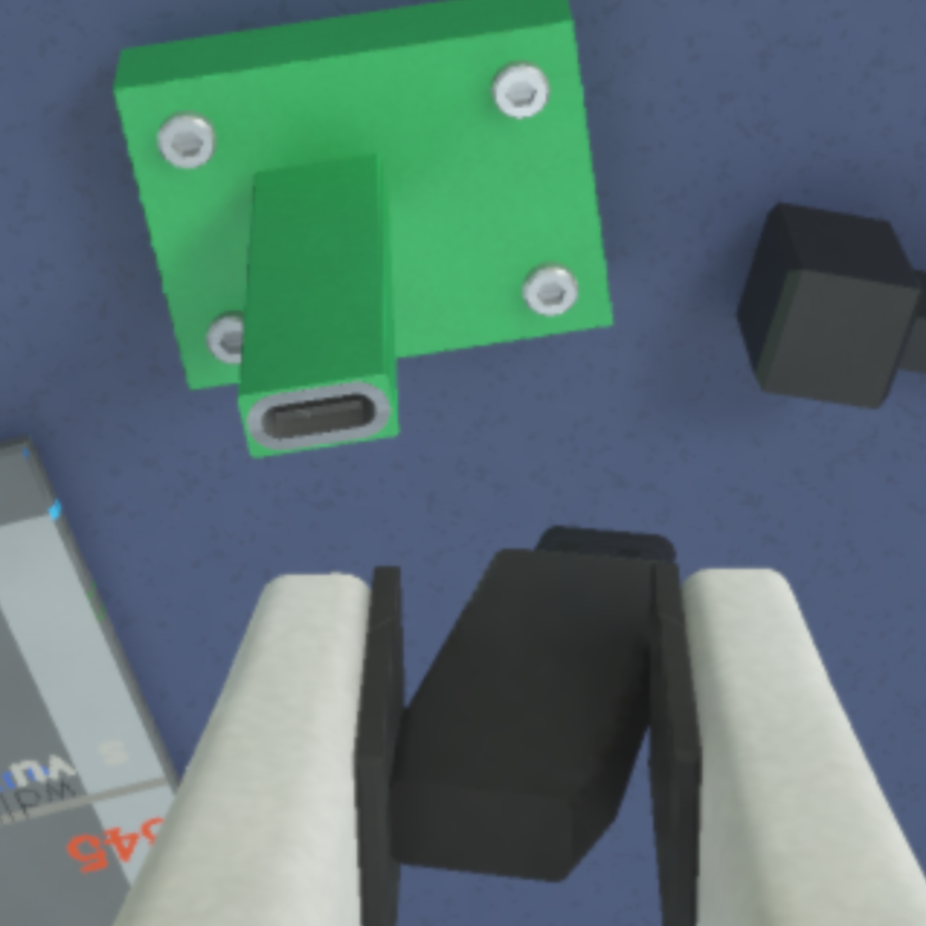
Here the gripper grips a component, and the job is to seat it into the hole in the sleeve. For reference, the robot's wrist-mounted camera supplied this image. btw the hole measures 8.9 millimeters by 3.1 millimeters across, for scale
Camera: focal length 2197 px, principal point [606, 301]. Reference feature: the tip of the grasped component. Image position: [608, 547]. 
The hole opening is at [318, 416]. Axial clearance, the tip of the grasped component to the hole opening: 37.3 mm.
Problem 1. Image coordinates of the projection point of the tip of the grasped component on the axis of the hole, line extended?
[314, 743]

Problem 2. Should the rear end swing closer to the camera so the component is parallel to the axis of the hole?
no

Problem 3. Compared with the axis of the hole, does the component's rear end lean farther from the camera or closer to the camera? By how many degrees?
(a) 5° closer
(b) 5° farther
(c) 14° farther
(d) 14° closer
d

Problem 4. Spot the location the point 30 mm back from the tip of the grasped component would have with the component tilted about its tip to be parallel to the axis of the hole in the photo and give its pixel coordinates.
[673, 920]

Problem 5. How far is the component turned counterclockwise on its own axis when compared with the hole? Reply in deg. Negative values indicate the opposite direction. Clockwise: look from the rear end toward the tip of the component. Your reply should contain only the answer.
-7

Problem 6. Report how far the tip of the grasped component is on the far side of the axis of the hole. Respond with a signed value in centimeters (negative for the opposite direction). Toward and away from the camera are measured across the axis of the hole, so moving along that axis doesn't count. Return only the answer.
-1.33

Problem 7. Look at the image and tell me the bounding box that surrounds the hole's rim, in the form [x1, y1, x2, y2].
[260, 393, 376, 438]

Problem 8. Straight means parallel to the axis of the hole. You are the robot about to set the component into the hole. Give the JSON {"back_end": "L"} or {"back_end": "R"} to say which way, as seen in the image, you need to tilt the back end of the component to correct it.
{"back_end": "R"}

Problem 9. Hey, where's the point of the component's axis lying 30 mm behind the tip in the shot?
[494, 798]
